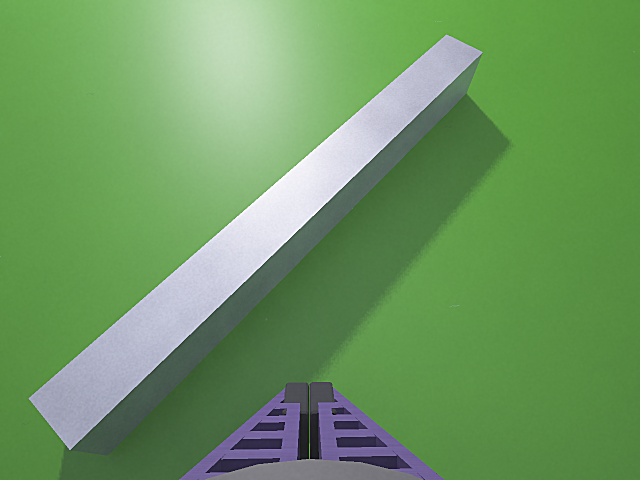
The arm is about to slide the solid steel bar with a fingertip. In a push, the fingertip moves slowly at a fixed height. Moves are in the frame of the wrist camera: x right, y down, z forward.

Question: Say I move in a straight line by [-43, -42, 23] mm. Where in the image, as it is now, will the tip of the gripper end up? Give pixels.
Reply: [195, 269]

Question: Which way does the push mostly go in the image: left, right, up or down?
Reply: up

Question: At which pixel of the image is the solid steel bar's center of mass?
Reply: [313, 200]

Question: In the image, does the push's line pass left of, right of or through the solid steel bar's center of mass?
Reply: Left of it

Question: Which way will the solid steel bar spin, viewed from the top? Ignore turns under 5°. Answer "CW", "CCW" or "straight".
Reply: CW

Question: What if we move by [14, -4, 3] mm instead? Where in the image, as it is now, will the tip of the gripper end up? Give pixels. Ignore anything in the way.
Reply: [353, 391]

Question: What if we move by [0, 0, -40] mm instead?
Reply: [304, 477]
